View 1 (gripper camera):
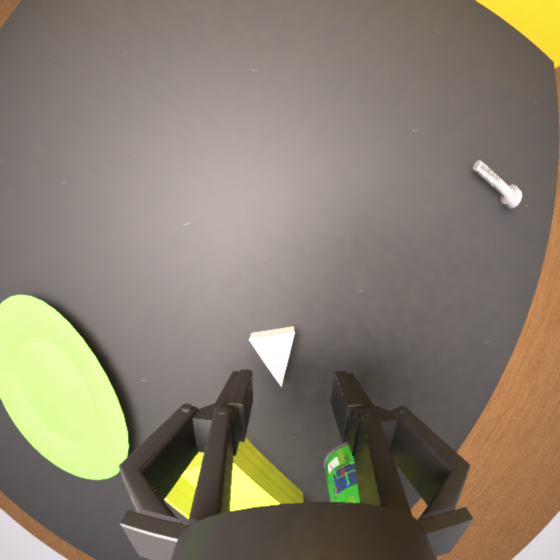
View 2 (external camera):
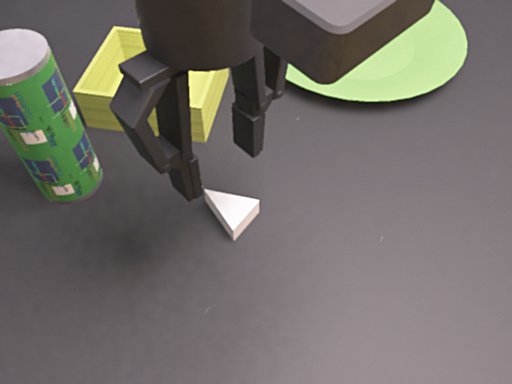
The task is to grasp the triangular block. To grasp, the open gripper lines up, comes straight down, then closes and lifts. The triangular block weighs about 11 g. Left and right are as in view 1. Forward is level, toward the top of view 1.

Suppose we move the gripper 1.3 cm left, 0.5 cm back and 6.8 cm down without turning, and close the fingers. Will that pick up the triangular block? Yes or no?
Yes

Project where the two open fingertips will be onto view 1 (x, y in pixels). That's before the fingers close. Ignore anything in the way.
(245, 351) and (301, 353)

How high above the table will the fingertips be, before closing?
1.0 cm

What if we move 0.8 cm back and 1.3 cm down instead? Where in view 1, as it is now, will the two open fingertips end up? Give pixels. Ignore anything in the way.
(255, 388) and (328, 390)

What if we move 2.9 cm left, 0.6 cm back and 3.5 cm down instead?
(216, 369) and (280, 372)

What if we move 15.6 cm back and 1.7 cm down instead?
(263, 522) and (313, 523)

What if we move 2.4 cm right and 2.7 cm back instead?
(294, 426) and (367, 424)
